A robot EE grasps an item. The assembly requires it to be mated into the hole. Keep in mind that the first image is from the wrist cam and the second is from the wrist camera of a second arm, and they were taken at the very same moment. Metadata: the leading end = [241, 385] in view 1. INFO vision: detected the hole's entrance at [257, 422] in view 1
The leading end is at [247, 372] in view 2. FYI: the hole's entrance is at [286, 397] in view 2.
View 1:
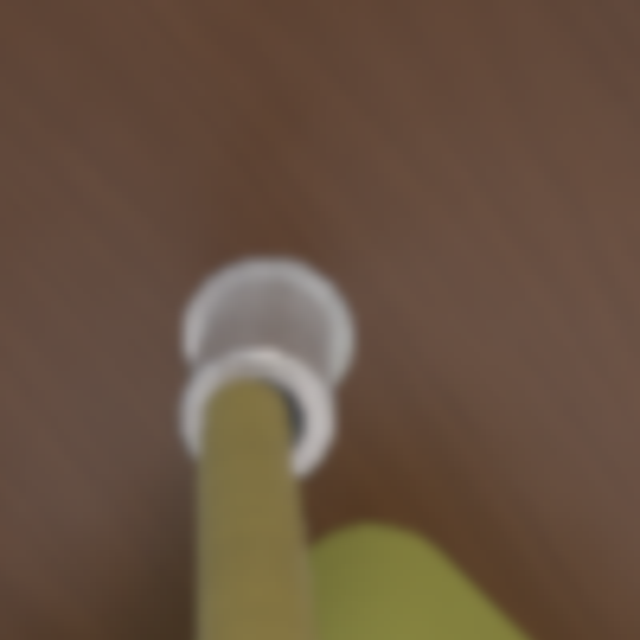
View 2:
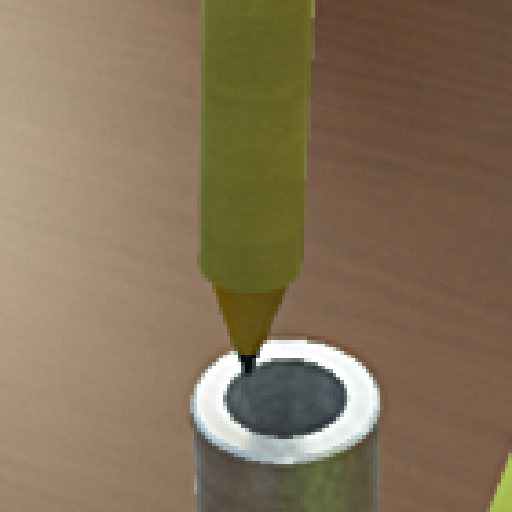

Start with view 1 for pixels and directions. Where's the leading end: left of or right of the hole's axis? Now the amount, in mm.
2.0 mm left
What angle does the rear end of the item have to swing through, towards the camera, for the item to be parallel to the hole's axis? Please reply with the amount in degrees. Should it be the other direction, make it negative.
-2
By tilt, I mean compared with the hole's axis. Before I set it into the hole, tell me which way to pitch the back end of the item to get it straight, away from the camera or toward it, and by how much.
Away from the camera by 2°
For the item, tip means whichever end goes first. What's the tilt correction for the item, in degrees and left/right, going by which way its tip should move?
4° right
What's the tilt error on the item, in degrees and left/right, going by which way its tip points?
4° left
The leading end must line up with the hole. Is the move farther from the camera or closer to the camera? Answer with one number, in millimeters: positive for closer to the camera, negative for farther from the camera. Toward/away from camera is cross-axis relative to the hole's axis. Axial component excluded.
-3.9
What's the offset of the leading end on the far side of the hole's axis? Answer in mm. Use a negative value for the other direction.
-3.9
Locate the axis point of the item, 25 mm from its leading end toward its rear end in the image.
[247, 468]
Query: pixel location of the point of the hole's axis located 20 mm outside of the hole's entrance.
[247, 495]
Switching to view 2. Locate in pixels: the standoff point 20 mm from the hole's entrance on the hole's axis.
[281, 191]
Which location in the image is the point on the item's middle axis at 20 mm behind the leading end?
[253, 160]
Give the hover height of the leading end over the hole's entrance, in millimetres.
0.1
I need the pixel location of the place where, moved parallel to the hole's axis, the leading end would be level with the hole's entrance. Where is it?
[247, 373]
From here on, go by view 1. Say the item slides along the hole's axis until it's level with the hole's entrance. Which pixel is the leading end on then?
[242, 384]
